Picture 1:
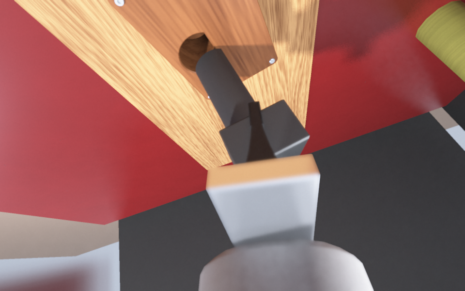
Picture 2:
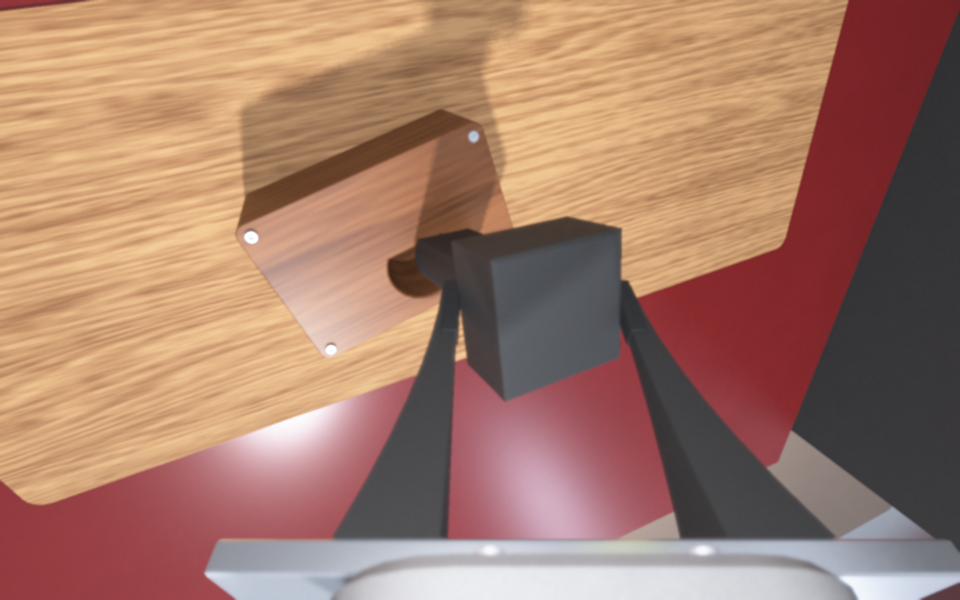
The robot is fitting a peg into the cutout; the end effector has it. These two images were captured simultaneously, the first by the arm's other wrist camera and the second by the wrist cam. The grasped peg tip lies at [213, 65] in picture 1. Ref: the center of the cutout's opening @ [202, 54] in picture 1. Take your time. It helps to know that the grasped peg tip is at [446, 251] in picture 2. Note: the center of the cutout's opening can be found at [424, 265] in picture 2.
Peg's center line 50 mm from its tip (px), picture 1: [242, 113]

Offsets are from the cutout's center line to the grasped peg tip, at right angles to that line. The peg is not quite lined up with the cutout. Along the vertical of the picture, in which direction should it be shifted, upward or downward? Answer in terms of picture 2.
Downward

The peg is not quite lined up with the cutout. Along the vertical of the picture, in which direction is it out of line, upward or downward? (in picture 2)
Upward

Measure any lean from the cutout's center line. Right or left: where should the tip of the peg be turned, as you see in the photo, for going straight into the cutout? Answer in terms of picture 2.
right

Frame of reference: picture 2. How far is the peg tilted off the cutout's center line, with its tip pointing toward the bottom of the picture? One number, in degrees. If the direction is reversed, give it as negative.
9.6

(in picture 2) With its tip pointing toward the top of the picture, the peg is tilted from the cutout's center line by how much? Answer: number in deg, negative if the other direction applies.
-9.6
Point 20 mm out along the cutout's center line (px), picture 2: [435, 283]

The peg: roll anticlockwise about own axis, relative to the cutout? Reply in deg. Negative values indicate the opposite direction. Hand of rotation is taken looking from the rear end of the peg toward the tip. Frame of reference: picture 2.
-16.6
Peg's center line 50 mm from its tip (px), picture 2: [496, 278]
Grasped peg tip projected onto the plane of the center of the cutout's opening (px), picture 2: [444, 249]

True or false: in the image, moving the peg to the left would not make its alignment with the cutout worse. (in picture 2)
True

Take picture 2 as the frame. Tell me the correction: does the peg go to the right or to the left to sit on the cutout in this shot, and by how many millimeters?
To the left, 10 millimeters
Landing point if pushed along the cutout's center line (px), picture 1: [213, 63]

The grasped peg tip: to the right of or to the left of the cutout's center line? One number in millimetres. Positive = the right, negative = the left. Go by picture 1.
6

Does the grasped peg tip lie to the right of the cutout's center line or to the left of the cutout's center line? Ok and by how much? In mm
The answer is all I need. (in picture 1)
Right, 6 mm
